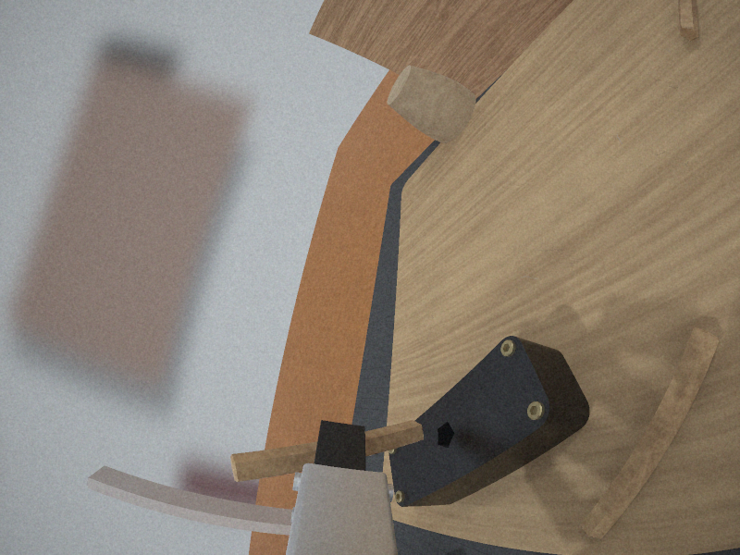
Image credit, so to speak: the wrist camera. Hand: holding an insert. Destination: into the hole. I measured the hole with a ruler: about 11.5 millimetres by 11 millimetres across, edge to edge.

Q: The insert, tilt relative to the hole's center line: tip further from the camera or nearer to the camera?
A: Further
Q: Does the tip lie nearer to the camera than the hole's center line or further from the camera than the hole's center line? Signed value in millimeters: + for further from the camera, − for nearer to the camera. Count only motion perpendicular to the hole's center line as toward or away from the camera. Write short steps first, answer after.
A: Tip at [417, 431], hole at [445, 435]
Gap along the axis ≈ 11.8 mm
Pushed straight in, it lands at [440, 433]
Its miss has a component of 4.8 px further from the camera
Scale that way ≈ 1.47 px/mm
Offset = 4.8 / 1.47 = 3.3 mm
Answer: +3.3
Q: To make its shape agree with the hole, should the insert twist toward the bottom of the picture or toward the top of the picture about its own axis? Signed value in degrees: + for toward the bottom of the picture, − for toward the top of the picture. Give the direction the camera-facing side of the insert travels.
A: +23
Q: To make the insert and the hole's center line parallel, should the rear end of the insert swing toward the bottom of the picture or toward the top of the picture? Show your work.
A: Tip at [417, 431]
50 mm back along its center line: [299, 459]
If it were straight, that would be at [298, 412]
The difference has a component of 45.1 px toward the bottom of the picture
At about 2.8 px/mm, that's 45.1 / 2.8 = 16.1 mm
Its rear end leans asin(16.1 / 50) = 19° that way, so its tip points toward the top of the picture
Answer: Up
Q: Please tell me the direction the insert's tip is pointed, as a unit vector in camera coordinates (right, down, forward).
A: [0.86, 0.01, 0.51]
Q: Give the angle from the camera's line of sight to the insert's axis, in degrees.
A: 55°
